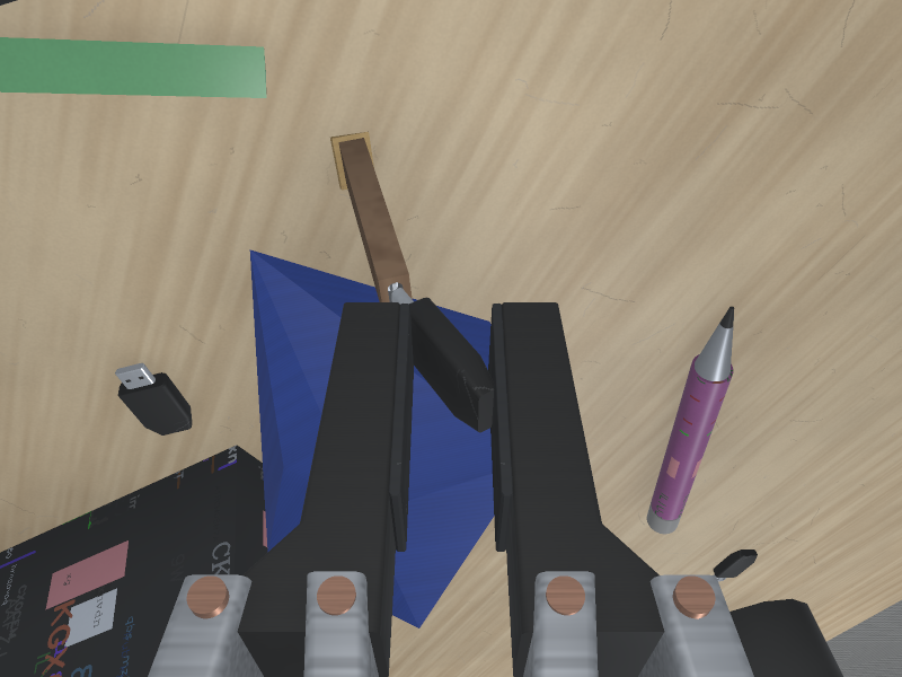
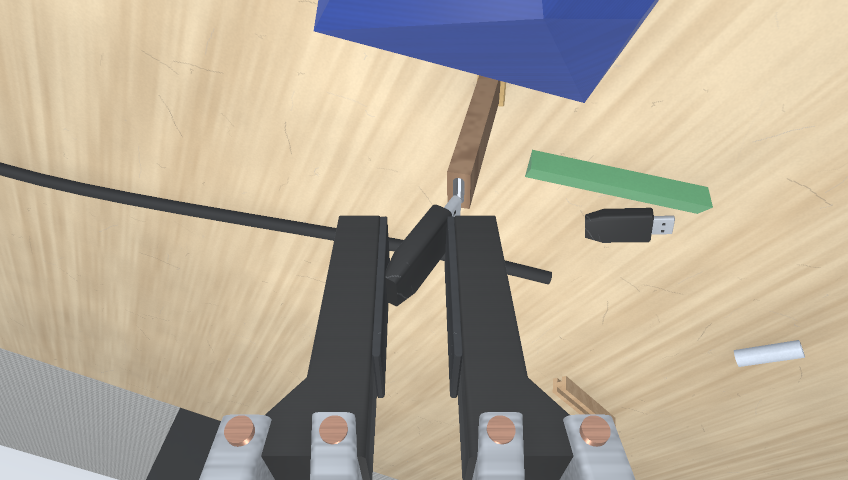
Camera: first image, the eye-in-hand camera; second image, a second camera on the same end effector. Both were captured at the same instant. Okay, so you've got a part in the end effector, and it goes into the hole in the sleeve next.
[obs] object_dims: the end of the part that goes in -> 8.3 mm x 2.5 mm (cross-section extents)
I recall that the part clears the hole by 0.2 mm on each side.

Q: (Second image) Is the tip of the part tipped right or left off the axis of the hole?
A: Right
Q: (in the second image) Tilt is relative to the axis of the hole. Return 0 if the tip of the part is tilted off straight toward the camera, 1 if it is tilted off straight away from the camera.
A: 0
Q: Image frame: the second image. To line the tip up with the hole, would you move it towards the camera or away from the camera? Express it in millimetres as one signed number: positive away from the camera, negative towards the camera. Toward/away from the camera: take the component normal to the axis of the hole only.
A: -2.0
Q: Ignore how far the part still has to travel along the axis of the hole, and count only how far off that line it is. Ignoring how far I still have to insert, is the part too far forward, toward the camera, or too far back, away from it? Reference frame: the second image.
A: It's too far back.
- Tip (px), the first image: [398, 304]
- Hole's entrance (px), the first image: [396, 299]
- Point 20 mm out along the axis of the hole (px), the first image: [421, 379]
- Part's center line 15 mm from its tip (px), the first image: [441, 355]
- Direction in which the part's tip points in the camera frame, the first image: [-0.53, -0.61, 0.59]
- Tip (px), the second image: [456, 207]
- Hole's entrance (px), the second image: [458, 190]
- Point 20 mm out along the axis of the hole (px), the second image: [440, 252]
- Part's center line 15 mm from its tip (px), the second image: [424, 248]
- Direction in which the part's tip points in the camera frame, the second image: [0.53, -0.66, 0.53]
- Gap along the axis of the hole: 3.4 mm
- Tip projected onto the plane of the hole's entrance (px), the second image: [459, 197]
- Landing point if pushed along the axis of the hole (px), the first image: [394, 291]
